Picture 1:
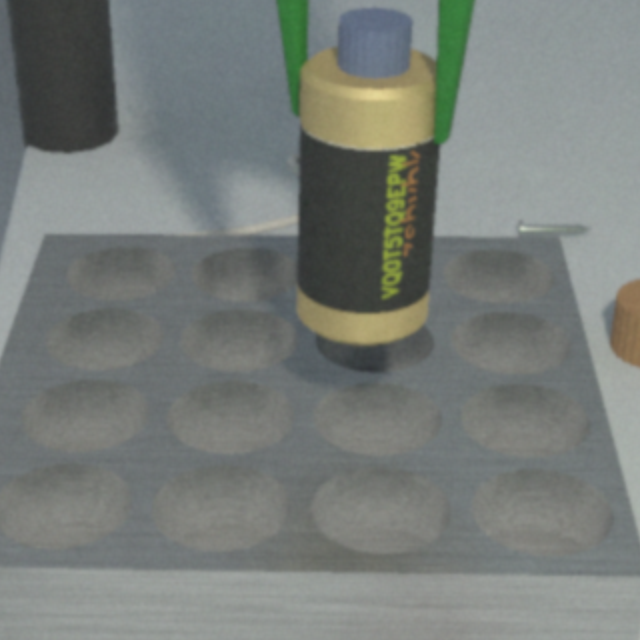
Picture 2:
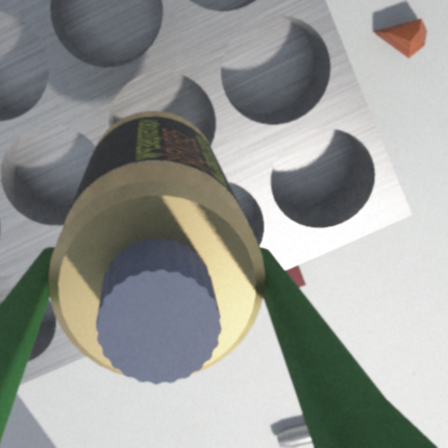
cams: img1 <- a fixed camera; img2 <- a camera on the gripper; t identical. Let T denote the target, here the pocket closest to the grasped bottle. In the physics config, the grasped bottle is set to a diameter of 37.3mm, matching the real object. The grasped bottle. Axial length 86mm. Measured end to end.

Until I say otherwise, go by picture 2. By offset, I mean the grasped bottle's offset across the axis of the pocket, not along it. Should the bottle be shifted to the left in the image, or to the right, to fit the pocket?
It should be shifted to the right.

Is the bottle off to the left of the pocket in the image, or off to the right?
It's off to the left.

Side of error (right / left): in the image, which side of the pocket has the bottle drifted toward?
Left

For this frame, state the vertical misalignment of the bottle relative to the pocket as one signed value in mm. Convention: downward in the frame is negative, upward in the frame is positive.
-6.1 mm
